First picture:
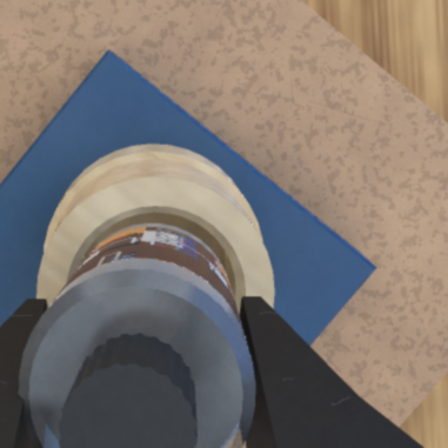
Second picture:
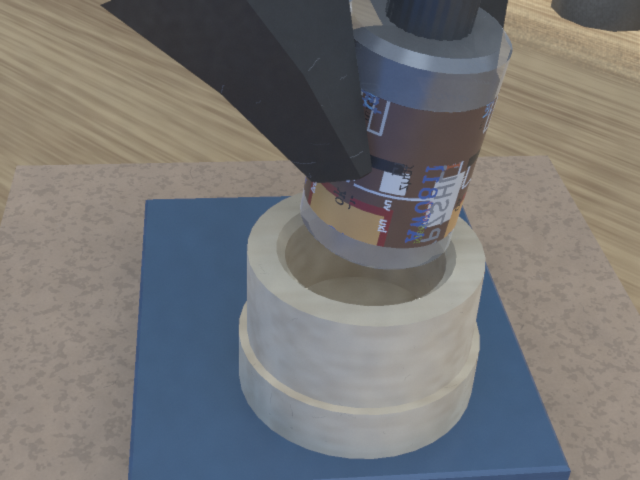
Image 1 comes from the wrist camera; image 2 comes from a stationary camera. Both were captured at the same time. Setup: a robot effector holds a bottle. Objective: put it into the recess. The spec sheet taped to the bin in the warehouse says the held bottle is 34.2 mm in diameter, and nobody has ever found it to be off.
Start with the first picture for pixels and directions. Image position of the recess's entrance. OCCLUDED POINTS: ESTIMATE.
(155, 294)
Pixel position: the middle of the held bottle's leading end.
(152, 301)
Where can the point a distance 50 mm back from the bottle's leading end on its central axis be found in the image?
(135, 393)
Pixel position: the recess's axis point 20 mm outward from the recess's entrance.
(157, 332)
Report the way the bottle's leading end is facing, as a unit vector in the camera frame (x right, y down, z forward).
[0.05, 0.03, 1.00]
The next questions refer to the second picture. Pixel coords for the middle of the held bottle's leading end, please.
(374, 225)
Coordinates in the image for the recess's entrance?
(366, 248)
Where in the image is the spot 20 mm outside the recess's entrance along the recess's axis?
(372, 173)
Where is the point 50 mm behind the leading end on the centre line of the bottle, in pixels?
(428, 20)
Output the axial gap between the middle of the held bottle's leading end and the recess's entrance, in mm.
6.5 mm
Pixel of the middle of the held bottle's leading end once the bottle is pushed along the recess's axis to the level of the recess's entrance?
(371, 248)
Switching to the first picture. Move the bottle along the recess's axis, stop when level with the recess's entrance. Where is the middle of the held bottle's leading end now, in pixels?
(152, 290)
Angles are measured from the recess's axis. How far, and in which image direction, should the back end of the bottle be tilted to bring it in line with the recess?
3° to the right
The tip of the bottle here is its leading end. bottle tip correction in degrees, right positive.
-3
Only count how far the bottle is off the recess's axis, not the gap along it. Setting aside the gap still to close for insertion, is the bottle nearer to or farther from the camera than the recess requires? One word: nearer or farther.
nearer
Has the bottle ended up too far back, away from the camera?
No
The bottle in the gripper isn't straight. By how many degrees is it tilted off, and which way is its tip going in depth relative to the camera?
7°, tip away from the camera
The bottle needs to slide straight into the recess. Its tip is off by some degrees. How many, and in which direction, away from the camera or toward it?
7 degrees, away from the camera.
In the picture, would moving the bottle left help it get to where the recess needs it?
No
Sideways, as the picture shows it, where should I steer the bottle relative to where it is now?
Further right
